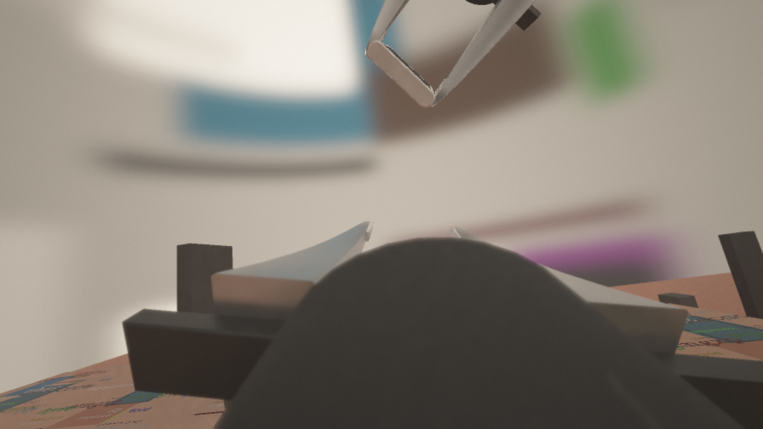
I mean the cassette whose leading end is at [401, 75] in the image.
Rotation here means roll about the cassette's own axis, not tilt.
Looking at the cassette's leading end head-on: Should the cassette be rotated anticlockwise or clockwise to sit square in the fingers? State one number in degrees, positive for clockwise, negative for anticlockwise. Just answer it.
-5

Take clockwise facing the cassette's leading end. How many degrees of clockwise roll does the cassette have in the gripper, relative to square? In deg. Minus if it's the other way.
+5
